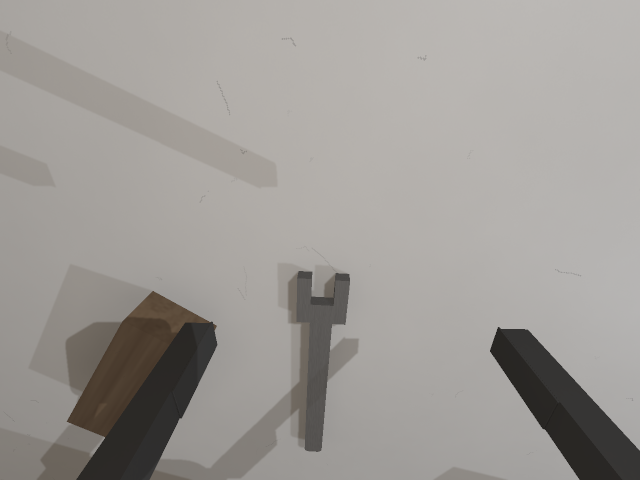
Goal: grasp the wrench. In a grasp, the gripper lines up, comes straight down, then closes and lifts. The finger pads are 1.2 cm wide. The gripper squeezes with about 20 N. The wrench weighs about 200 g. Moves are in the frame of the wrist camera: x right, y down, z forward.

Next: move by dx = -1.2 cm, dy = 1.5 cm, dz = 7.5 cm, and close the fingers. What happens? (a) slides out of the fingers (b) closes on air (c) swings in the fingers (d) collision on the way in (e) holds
e
